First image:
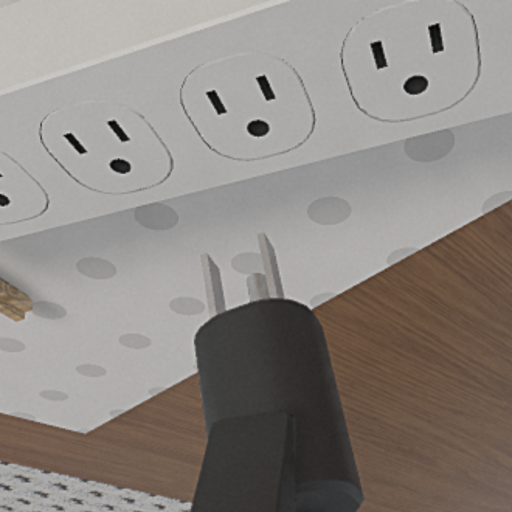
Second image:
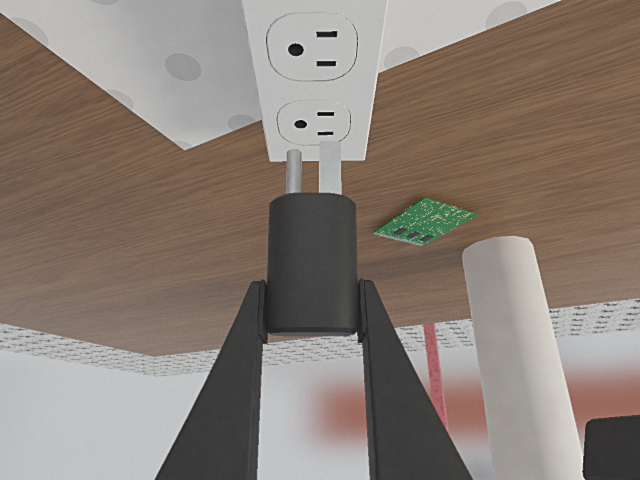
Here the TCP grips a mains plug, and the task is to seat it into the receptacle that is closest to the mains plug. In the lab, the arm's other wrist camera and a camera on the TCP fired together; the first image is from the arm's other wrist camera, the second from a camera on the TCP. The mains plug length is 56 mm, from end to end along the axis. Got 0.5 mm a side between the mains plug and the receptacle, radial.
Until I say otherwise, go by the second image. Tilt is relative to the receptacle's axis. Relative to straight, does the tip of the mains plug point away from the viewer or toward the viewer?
toward
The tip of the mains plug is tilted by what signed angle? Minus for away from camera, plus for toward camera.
+10°
